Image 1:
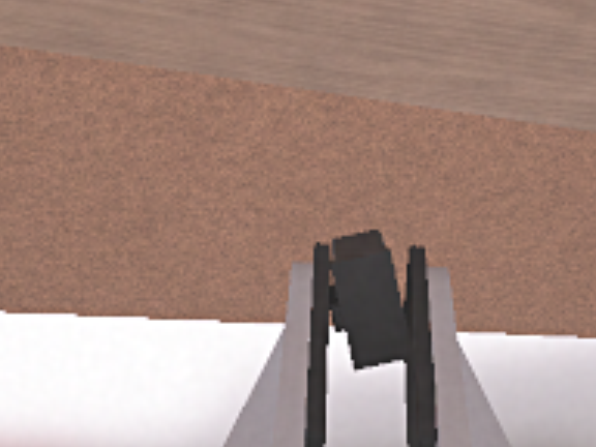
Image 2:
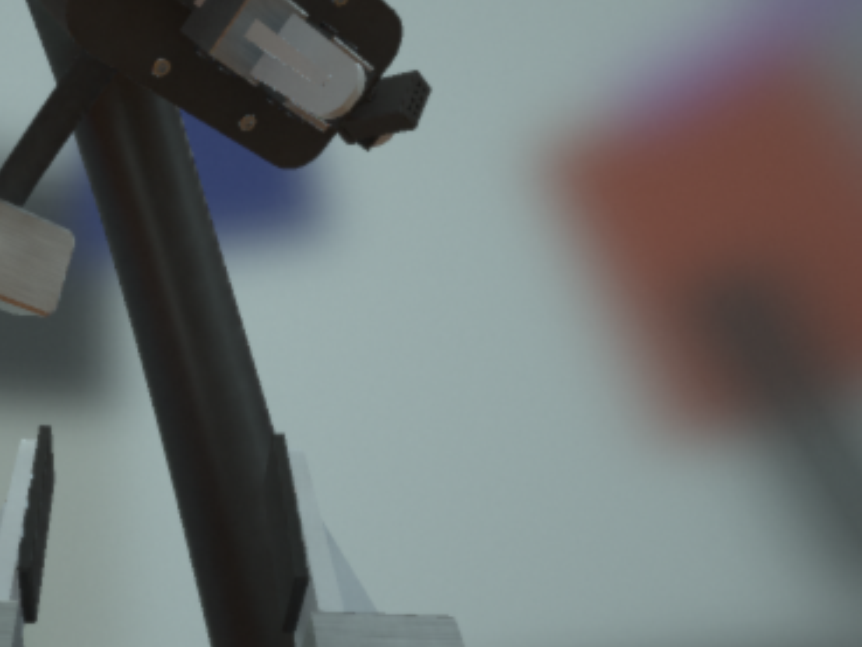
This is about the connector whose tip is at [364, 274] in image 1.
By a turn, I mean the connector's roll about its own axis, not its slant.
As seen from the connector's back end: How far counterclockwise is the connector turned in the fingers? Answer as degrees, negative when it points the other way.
14
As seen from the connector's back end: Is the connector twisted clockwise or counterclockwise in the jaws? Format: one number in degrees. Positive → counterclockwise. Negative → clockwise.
14
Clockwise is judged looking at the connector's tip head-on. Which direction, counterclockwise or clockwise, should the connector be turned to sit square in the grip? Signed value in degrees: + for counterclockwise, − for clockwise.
14
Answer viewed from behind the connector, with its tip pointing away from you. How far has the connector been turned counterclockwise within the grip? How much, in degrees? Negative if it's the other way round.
14
